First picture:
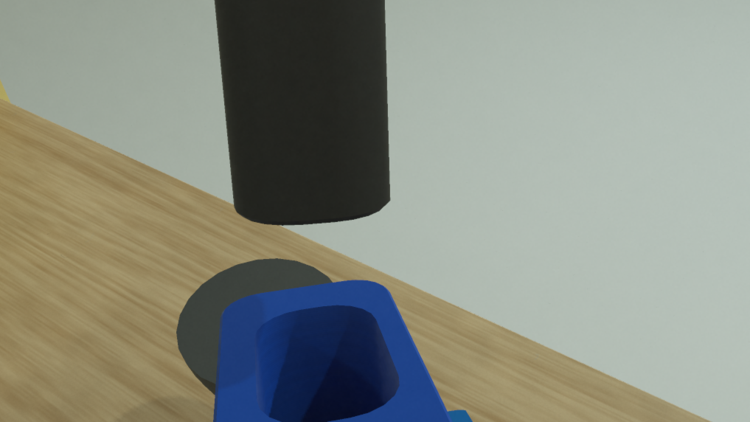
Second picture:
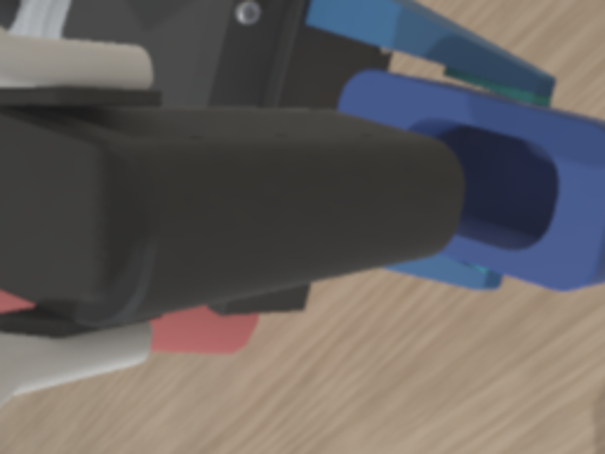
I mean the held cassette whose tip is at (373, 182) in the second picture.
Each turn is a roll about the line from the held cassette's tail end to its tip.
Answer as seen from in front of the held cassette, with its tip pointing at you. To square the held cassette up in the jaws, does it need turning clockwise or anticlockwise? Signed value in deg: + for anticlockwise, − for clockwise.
-14
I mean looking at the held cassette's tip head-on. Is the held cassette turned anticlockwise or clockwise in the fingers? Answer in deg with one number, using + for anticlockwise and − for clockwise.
14
